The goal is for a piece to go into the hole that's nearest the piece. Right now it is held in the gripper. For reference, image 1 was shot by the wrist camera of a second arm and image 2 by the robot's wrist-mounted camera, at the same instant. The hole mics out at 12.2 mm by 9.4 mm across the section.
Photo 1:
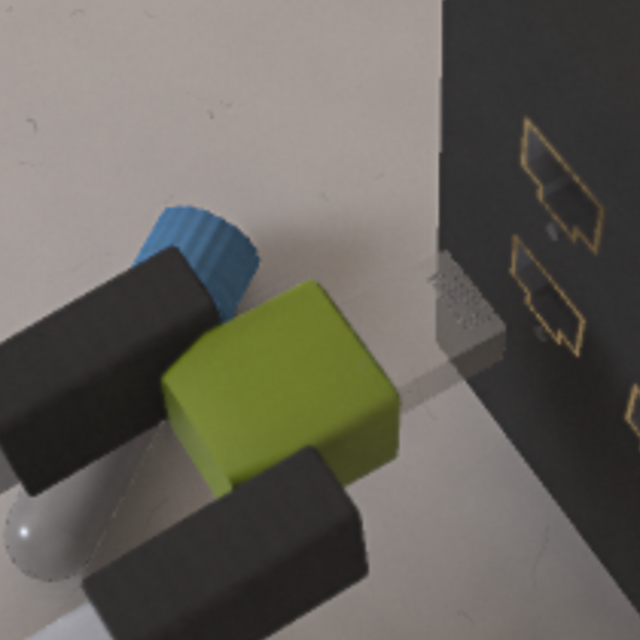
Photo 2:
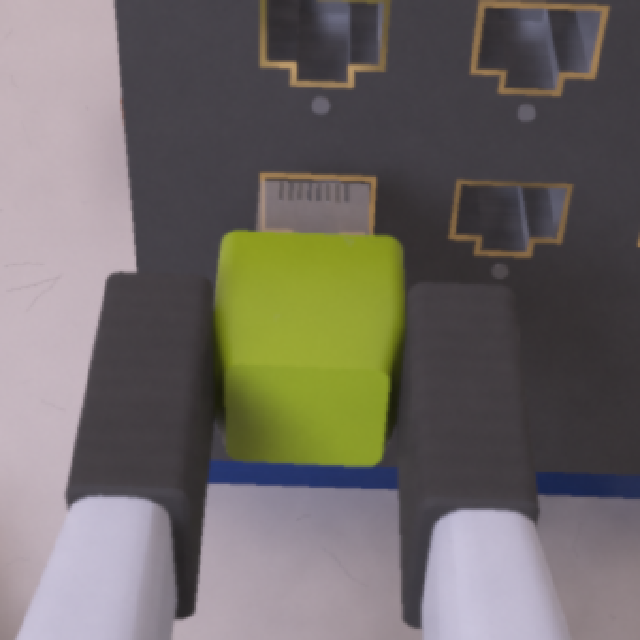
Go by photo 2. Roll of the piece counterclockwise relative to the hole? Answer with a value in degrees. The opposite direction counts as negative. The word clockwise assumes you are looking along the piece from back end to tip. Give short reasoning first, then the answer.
Across its tip, its midline runs from x=260, y=205 to x=366, y=209
Matched to the hole, that would run from x=260, y=205 to x=366, y=209
So it's rolled about 0°
So: 0
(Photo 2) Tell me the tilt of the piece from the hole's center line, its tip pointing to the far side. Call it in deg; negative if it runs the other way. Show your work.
Tip at x=313, y=207
30 mm back along its center line: x=306, y=386
If it were straight, that would be at x=306, y=398
The difference has a component of 10.9 px to the near side
At about 7.79 px/mm, that's 10.9 / 7.79 = 1.4 mm
Its back end leans asin(1.4 / 30) = 3° that way, so its tip points to the far side
So: +3
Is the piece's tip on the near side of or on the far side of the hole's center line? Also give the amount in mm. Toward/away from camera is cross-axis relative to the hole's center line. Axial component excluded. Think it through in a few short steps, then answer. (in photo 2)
Photo 2: tip at x=313, y=207, hole at x=317, y=205
Photo 1: tip at x=475, y=303, hole at x=546, y=295
Let g be the gap along the axis, d the offset away from photo 2's camera, and s the offset to the right in photo 2
s ≈ -0.4 mm
In photo 2 it looks 0.2 mm out along the axis: 0.58 g + 0.81 d = 0.2
In photo 1 it looks 7.1 mm out along the axis: 0.94 g + 0.31 d - 0.14 s = 7.1
Solving: g = 9.7 mm, d = -6.7 mm
So: 6.7 mm to the near side
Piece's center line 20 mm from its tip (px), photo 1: x=317, y=389
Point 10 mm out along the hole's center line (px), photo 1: x=473, y=337
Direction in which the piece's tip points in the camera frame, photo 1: [0.84, -0.47, 0.27]
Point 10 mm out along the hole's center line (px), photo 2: x=315, y=257
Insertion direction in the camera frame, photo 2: [0.02, -0.72, 0.69]
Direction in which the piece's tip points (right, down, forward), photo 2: [0.02, -0.69, 0.72]
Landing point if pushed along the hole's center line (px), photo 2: x=315, y=156
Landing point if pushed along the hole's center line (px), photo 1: x=548, y=262
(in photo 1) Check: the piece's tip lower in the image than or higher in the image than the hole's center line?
Higher
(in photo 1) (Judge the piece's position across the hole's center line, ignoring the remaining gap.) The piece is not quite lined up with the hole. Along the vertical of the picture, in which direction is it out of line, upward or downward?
Upward
